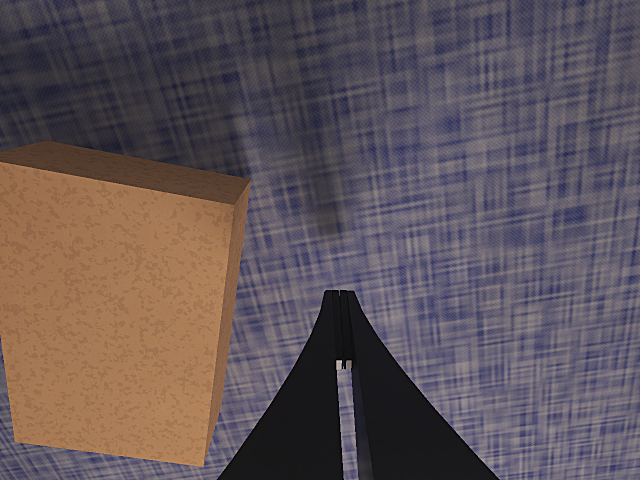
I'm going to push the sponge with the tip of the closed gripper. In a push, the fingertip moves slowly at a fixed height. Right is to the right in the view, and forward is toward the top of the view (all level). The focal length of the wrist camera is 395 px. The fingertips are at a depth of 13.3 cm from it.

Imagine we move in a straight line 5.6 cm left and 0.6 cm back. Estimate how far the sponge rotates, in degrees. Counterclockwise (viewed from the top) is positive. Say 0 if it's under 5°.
0

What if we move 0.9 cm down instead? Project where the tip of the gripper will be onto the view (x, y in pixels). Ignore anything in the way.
[337, 282]

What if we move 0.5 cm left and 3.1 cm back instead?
[322, 367]

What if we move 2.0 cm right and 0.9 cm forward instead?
[401, 270]

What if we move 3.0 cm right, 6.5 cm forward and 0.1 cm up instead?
[453, 89]

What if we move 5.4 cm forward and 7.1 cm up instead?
[375, 206]
